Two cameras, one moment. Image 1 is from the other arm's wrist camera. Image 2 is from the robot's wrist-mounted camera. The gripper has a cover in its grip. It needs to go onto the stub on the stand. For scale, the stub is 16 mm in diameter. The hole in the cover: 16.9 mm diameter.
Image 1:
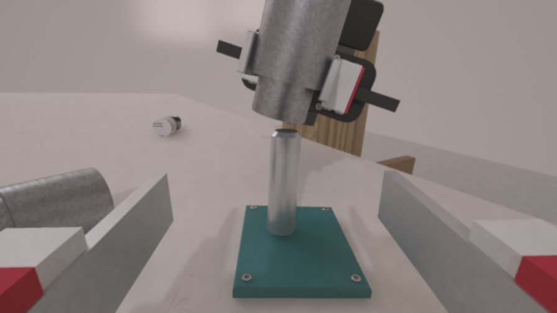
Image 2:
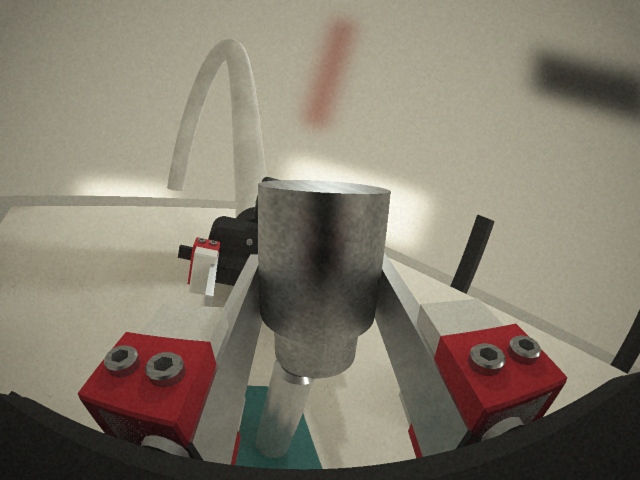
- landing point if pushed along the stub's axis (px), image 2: x=309, y=367
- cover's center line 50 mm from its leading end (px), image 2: x=323, y=205

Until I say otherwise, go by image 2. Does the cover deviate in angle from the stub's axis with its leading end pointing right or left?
right

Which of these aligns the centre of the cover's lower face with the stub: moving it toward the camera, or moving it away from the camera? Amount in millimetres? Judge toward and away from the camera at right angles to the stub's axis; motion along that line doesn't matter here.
toward, 1 mm
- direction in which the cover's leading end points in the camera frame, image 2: [-0.05, 0.96, 0.28]
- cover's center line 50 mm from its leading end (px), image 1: x=306, y=5
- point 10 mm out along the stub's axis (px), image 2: x=303, y=344
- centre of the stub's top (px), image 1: x=286, y=130
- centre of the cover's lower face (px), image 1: x=278, y=114

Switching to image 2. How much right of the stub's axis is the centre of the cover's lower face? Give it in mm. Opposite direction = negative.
5

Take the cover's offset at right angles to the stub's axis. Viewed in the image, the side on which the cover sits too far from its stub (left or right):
Right
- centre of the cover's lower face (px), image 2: x=315, y=351
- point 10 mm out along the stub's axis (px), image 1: x=287, y=111
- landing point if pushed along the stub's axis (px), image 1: x=277, y=130

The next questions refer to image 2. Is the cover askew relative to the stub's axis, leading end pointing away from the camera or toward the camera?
away

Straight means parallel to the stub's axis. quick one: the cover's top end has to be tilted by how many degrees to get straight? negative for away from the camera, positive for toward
-3°
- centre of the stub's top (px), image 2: x=296, y=365
